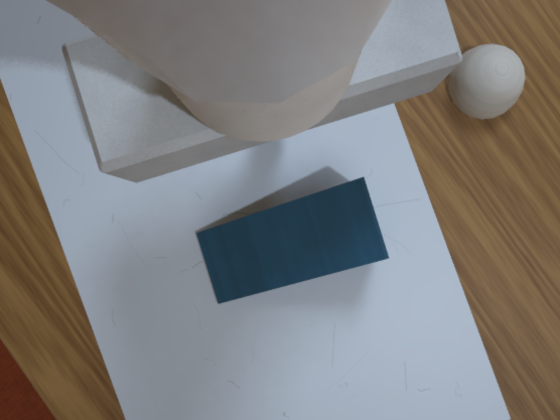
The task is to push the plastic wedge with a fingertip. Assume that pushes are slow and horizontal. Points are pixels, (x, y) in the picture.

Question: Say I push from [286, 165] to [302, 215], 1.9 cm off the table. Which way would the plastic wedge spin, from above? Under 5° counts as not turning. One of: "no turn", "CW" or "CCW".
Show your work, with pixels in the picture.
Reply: In the picture, it goes mostly down.
The center of mass is at [309, 237].
The push's line passes through the center of mass.
Pushing down, through the center of mass, slides it with almost no turn.
Answer: no turn
